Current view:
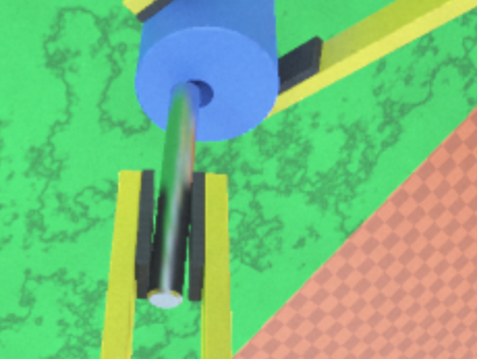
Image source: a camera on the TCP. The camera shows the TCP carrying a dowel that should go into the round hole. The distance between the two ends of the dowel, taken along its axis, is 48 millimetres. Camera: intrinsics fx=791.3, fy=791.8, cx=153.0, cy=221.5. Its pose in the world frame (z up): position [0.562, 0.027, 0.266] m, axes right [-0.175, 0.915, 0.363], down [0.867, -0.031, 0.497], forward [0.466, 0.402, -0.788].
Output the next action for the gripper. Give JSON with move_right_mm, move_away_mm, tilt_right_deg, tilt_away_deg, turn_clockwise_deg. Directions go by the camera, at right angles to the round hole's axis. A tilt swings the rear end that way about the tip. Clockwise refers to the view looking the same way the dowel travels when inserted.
{"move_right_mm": 2.1, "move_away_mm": 3.0, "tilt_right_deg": 1, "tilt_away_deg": -8, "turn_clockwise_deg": 0}
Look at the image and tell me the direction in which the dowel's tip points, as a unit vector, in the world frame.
[-0.47, 0.34, -0.81]
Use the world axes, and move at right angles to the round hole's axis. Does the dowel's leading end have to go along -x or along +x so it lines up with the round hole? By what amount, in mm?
3 mm +x
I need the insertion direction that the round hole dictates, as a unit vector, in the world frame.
[-0.34, 0.36, -0.87]
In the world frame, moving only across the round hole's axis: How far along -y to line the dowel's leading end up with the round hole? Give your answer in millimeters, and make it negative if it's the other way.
-3
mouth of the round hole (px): (195, 94)
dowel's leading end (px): (185, 90)
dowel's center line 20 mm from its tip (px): (177, 168)
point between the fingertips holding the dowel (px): (172, 188)
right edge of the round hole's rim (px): (213, 95)
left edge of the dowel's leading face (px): (173, 89)
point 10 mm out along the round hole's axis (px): (193, 125)
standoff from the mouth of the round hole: 3 mm
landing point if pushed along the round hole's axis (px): (186, 81)
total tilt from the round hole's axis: 8.4°
